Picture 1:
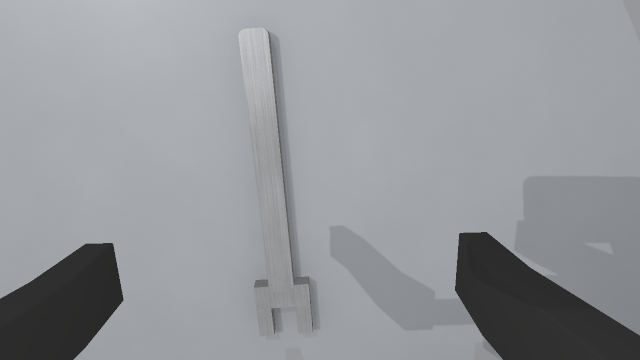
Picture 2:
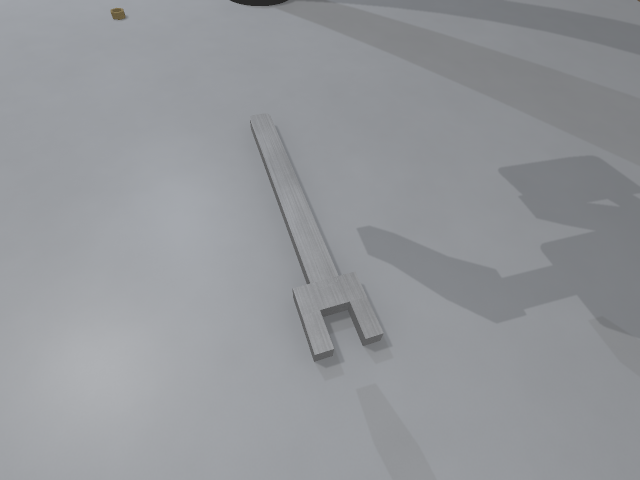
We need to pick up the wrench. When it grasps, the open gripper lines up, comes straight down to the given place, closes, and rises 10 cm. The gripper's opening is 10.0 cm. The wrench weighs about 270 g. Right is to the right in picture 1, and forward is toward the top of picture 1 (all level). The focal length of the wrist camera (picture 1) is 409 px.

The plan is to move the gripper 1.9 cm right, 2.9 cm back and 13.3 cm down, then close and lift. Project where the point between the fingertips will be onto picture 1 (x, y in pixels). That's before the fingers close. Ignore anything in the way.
(332, 204)

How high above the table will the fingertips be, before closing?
0.3 cm

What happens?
It's held firmly, and lifts cleanly.

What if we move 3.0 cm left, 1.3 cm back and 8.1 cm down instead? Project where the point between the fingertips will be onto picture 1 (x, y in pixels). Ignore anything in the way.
(239, 212)

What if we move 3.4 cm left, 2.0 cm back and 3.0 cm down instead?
(203, 275)

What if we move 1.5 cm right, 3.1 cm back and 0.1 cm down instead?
(338, 352)
